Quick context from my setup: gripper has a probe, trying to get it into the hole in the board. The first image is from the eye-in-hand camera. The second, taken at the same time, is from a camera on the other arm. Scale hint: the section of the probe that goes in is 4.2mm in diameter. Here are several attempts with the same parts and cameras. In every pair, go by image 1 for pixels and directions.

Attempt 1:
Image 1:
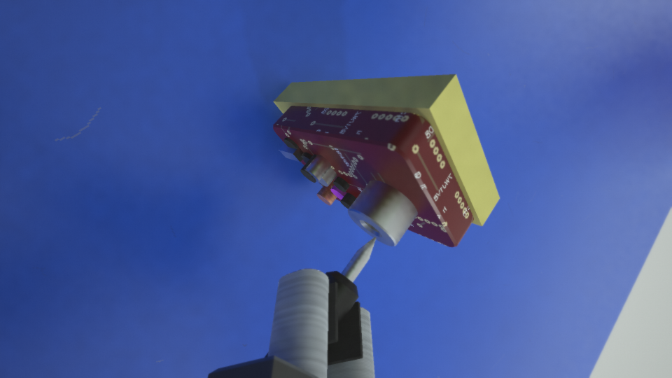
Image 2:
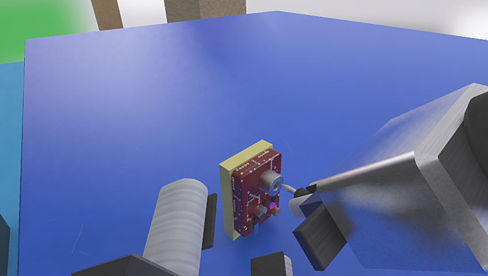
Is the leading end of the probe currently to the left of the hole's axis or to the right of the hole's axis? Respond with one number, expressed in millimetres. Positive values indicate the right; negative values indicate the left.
2.6
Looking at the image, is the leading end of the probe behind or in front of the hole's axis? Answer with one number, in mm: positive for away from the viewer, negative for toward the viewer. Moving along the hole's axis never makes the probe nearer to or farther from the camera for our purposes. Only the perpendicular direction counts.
2.8
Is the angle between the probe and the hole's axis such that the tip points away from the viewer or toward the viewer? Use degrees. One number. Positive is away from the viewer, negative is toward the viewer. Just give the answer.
0
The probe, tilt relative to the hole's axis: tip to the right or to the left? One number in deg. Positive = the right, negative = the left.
-1

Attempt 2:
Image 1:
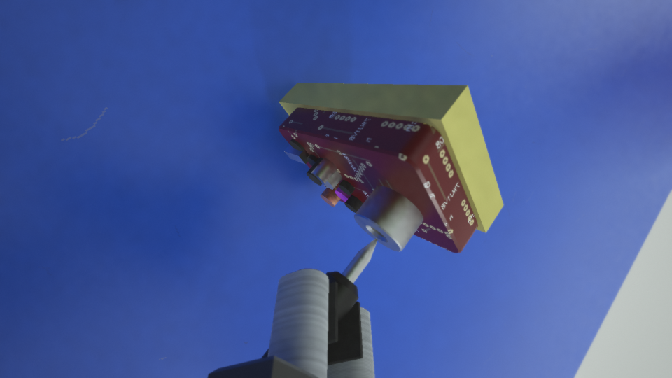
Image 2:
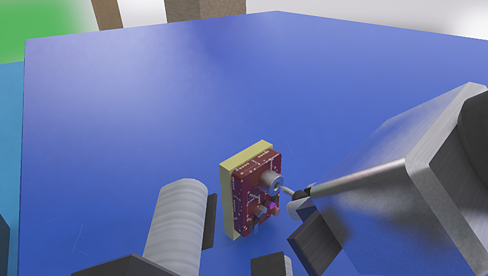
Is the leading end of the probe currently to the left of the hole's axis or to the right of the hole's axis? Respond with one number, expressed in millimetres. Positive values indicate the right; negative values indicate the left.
0.9
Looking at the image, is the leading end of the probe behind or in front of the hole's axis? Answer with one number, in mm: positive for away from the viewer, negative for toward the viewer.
1.2
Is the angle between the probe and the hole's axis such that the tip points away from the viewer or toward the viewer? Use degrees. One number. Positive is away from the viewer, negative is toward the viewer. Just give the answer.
0
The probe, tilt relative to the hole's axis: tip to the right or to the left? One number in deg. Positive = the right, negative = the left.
0

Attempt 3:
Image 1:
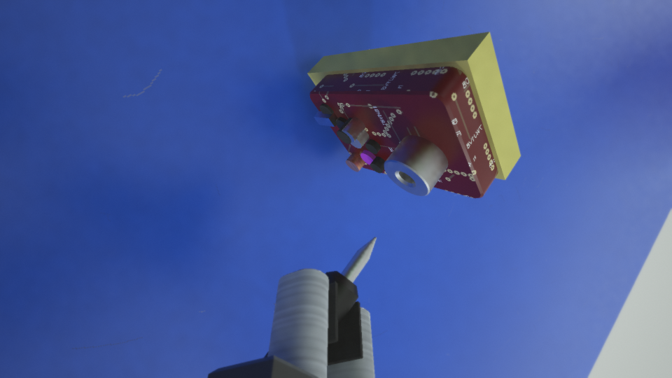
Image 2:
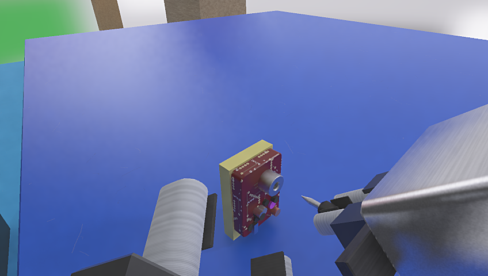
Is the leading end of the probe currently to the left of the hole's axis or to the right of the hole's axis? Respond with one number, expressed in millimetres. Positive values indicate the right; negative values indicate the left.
3.3
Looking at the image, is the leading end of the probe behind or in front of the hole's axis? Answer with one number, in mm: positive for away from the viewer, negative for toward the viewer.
-2.4
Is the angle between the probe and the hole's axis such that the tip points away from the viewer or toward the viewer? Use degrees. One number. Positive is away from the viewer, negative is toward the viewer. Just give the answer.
-1
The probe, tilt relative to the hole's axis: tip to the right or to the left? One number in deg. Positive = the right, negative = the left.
-1

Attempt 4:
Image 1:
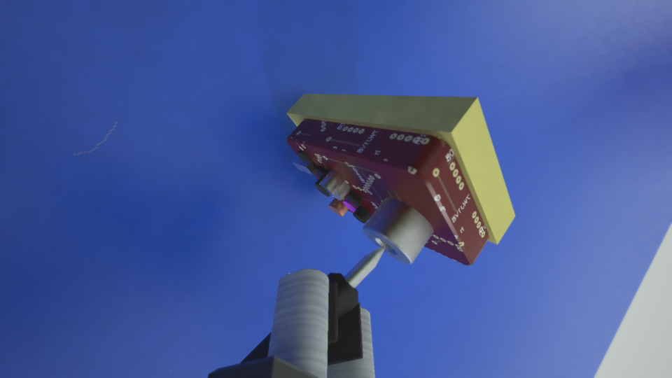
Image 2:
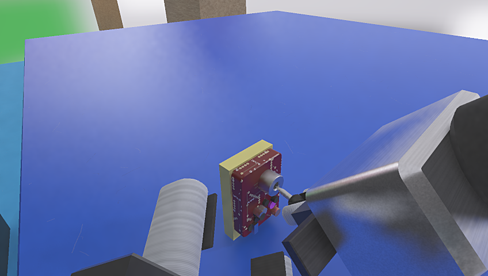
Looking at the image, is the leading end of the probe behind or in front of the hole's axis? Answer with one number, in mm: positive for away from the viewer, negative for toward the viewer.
-1.4
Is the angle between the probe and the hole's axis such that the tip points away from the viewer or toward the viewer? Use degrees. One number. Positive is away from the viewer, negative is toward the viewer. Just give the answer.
-7
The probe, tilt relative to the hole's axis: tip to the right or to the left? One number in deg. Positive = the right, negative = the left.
8
